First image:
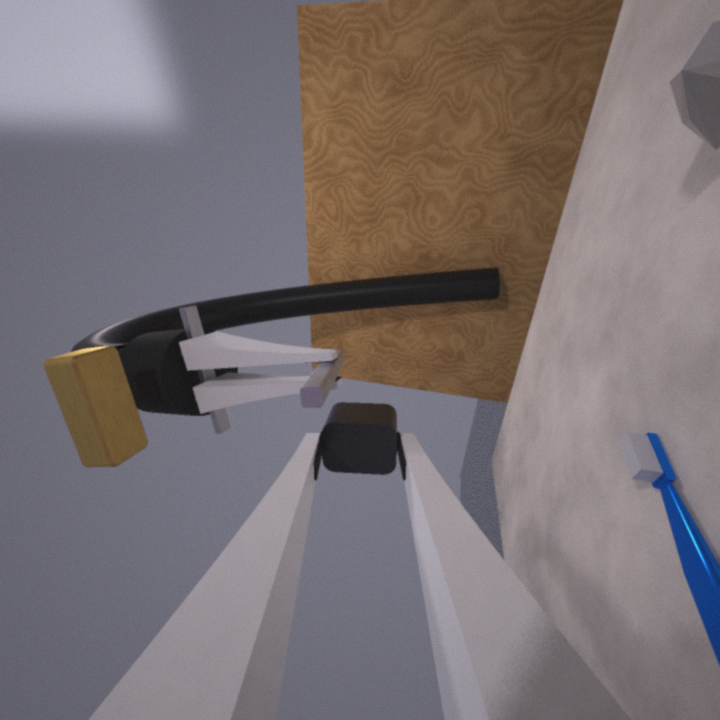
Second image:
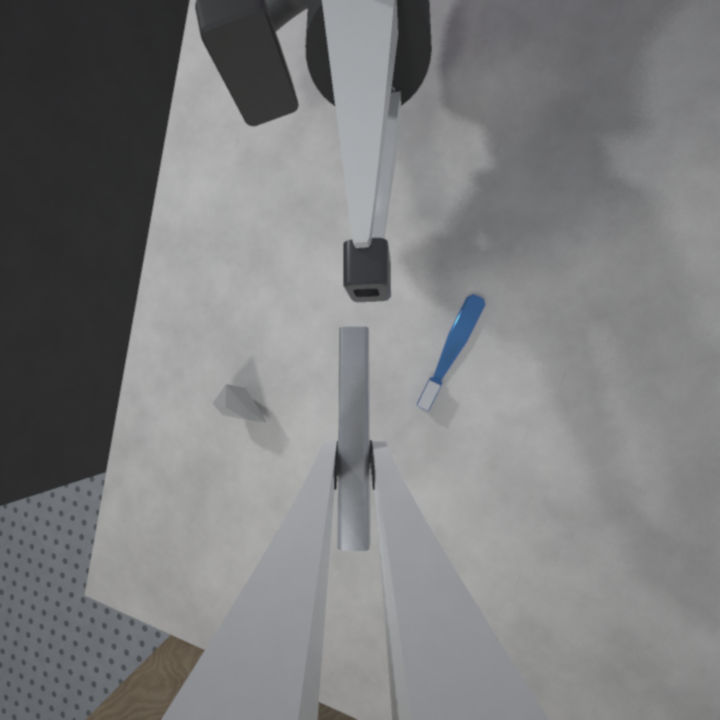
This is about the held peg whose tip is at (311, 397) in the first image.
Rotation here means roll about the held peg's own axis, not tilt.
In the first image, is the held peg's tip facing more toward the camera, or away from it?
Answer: Toward

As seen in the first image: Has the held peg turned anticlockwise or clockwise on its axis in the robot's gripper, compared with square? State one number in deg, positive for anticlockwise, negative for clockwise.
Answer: -6
